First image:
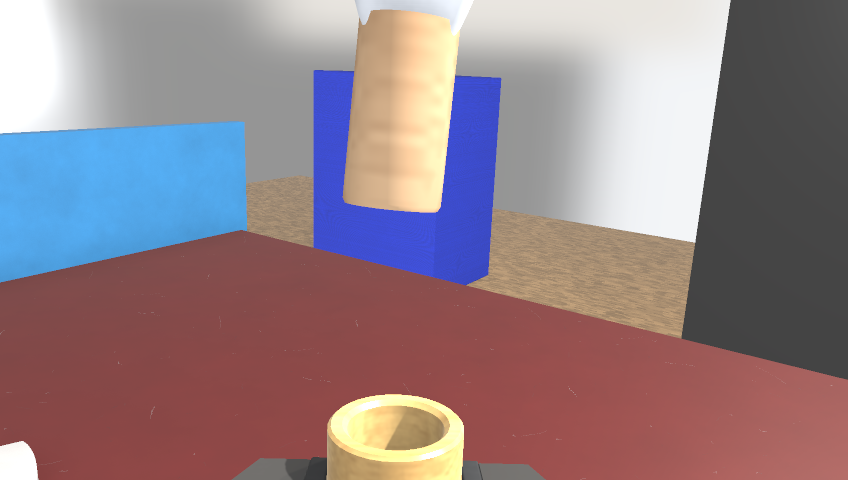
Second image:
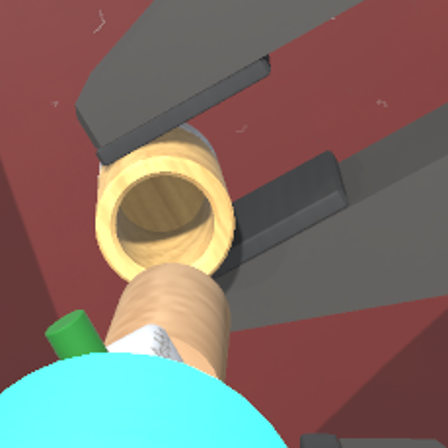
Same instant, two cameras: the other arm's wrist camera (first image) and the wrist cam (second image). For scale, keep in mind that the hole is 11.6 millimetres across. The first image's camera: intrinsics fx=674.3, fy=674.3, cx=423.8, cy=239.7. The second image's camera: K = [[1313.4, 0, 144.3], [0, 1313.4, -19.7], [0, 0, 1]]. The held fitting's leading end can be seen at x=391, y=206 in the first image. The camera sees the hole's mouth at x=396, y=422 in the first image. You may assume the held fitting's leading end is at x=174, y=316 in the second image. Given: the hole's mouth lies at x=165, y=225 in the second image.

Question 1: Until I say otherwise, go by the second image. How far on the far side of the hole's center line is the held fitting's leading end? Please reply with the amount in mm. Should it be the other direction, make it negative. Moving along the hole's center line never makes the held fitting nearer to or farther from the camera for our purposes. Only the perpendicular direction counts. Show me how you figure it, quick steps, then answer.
The second image: tip at x=174, y=316, hole at x=165, y=225
The first image: tip at x=391, y=206, hole at x=396, y=422
Let g be the gap along the axis, d the offset away from the second image's camera, and s the offset to the right in the second image
s ≈ -0.2 mm
In the second image it looks 8.7 mm out along the axis: 0.28 g + 0.96 d = 8.7
In the first image it looks 23.4 mm out along the axis: 0.89 g + 0.19 d - 0.42 s = 23.4
Solving: g = 25.9 mm, d = 1.5 mm
Answer: 1.5
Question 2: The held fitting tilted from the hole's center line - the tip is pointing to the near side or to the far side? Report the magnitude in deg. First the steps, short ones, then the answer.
Tip at x=174, y=316
20 mm back along its center line: x=155, y=399
If it were straight, that would be at x=184, y=402
The difference has a component of 5.7 px to the near side
At about 11.78 px/mm, that's 5.7 / 11.78 = 0.5 mm
Its rear end leans asin(0.5 / 20) = 1° that way, so its tip points to the far side
Answer: 1 deg to the far side
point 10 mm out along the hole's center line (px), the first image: x=398, y=343
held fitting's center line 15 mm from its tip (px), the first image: x=405, y=70
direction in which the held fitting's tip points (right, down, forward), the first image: [-0.11, 0.99, 0.11]
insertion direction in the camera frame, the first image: [-0.04, 0.98, 0.21]
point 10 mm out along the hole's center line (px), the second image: x=168, y=251
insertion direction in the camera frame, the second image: [-0.02, -0.10, 1.00]
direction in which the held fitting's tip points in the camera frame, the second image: [0.10, -0.09, 0.99]
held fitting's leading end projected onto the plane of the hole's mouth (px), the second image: x=165, y=238
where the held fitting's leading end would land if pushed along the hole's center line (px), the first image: x=384, y=419
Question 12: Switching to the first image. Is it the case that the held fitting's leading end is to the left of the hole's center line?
yes
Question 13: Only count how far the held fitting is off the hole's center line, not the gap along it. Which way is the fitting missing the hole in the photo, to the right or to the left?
It's missing it to the left.
